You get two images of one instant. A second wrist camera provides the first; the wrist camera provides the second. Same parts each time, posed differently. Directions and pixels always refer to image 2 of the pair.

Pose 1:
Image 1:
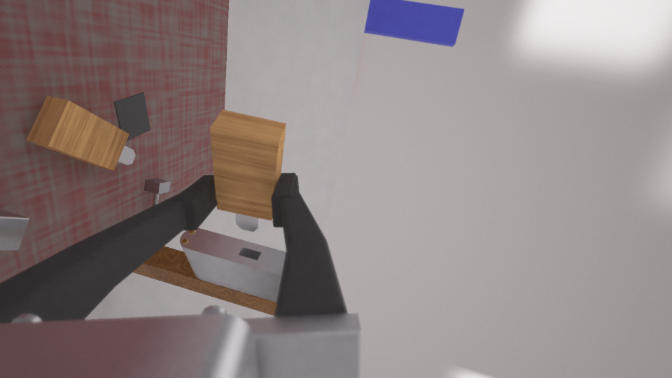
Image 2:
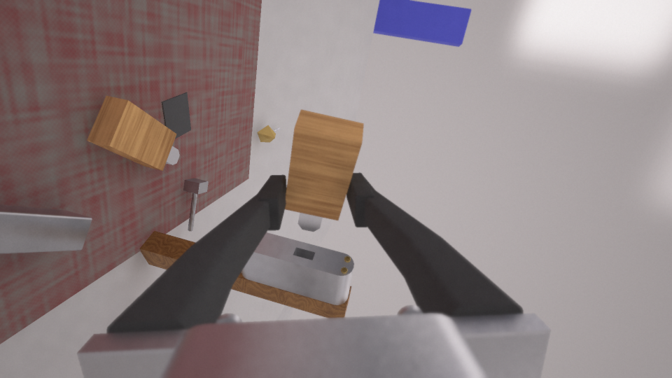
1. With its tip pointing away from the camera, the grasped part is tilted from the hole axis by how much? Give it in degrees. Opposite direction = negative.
-1
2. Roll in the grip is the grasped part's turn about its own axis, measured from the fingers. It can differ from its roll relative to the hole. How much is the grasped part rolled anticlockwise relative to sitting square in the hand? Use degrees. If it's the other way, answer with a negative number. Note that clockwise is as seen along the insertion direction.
-10
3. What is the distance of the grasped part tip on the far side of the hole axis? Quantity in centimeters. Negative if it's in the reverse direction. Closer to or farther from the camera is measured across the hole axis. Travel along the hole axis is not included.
-0.1
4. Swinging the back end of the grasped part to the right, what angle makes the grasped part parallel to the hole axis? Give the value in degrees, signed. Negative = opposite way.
-7
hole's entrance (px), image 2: (304, 253)
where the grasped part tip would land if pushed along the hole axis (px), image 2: (308, 254)
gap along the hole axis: 2.9 cm

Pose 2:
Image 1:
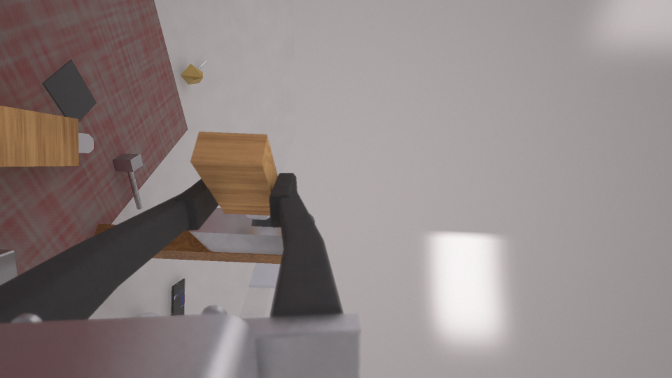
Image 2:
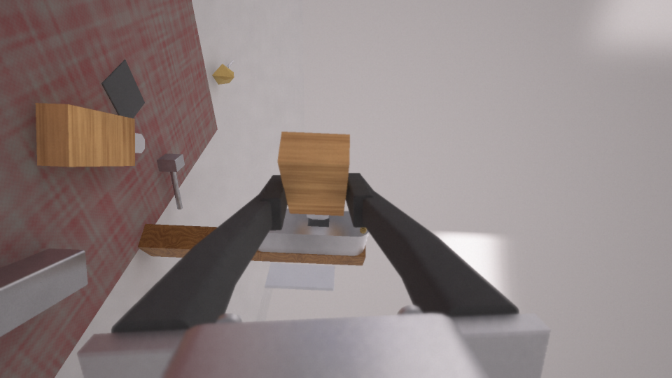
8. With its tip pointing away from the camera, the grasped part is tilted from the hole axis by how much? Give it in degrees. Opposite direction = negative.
0
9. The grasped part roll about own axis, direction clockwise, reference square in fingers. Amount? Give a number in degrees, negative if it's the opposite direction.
5
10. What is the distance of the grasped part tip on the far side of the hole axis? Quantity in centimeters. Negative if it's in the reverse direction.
0.0
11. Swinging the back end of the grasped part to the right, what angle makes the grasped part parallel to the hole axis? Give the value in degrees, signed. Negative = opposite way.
0
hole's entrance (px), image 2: (318, 221)
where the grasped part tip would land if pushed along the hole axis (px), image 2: (318, 221)
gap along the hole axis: 0.8 cm

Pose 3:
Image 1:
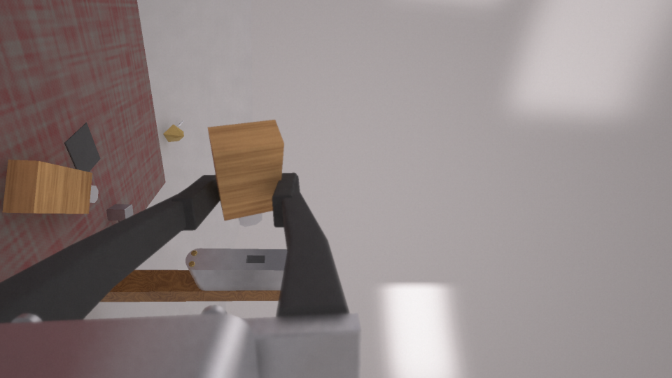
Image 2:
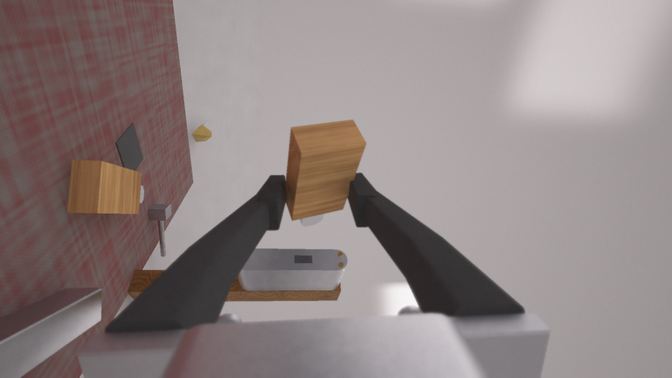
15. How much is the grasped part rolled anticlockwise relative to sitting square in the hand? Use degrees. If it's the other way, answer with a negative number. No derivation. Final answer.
17
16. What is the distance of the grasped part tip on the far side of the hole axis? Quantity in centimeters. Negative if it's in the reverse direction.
-0.4
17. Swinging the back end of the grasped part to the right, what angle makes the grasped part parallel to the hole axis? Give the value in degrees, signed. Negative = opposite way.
-2
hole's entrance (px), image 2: (303, 259)
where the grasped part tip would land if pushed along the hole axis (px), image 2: (303, 263)
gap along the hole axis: 6.0 cm

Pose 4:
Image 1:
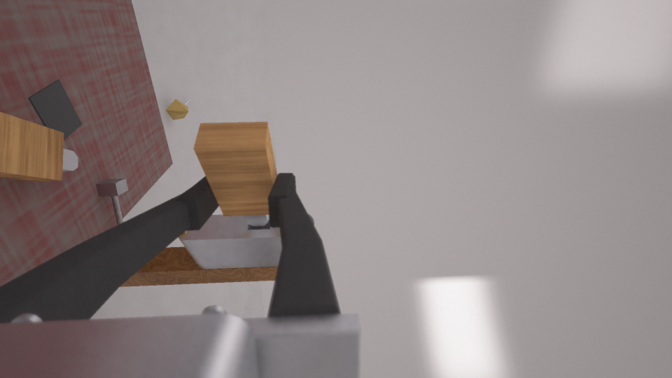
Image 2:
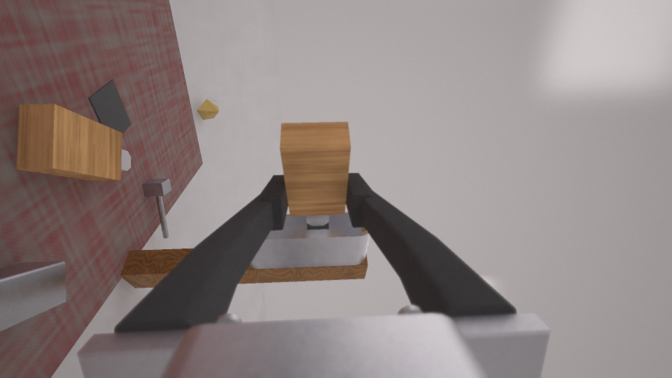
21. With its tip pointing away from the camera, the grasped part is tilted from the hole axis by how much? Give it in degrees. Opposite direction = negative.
0
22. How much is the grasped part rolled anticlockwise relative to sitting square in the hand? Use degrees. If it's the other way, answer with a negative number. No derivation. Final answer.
0
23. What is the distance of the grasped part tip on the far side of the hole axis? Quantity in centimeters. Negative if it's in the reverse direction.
0.0
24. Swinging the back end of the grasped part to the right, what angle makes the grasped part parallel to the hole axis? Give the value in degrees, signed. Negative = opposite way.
0
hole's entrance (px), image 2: (317, 225)
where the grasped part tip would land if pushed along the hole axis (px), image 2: (317, 225)
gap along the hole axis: 0.2 cm

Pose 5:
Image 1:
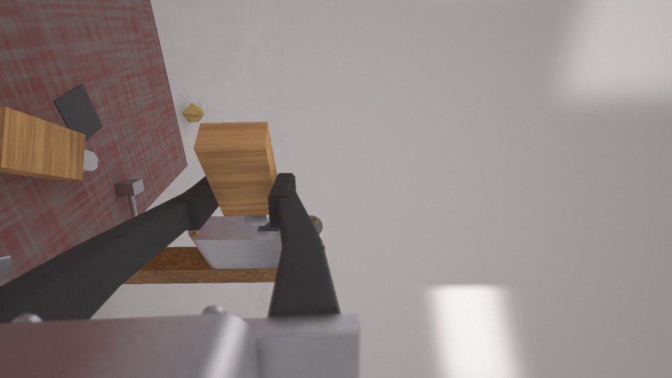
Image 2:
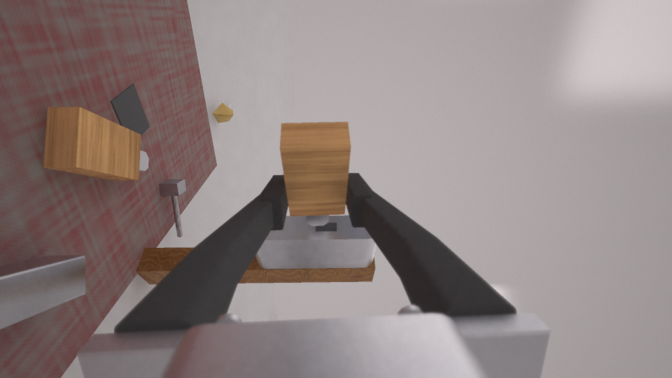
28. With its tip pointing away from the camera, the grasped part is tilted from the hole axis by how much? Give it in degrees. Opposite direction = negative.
1
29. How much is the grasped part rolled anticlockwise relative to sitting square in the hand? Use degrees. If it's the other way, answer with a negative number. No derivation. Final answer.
0
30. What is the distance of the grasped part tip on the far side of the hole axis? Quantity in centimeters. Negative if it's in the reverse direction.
-0.1
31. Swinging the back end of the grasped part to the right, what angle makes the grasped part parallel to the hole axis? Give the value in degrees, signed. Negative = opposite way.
-1
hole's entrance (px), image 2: (326, 227)
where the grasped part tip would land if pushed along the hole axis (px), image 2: (318, 228)
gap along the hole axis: 0.6 cm

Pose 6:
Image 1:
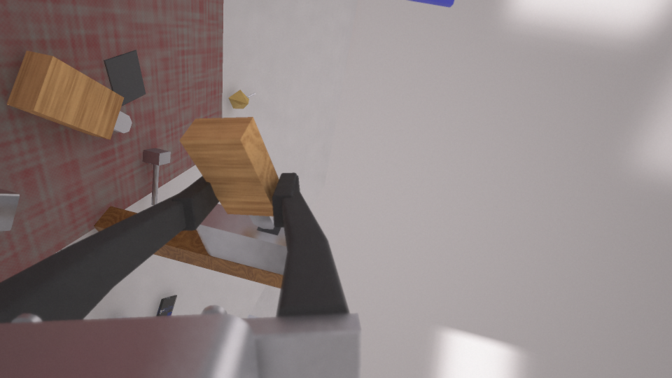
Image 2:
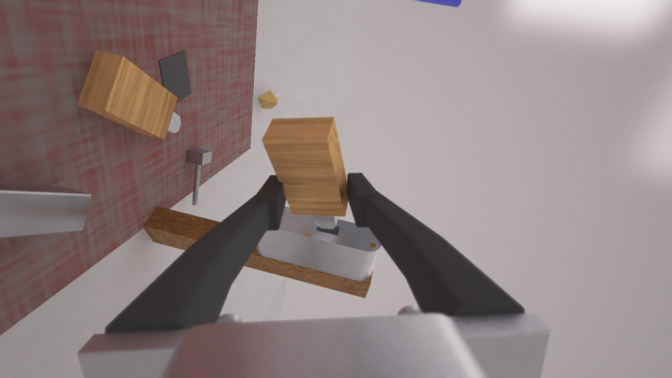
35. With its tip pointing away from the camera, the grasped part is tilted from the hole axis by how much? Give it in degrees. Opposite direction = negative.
-3
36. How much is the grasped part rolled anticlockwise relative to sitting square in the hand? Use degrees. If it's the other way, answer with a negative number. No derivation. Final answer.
-14
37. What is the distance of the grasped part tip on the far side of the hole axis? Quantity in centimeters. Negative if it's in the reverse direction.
0.0
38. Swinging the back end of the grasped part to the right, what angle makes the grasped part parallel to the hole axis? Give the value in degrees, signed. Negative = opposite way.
14
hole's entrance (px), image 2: (328, 228)
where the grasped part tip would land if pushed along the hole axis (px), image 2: (328, 228)
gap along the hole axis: 0.2 cm
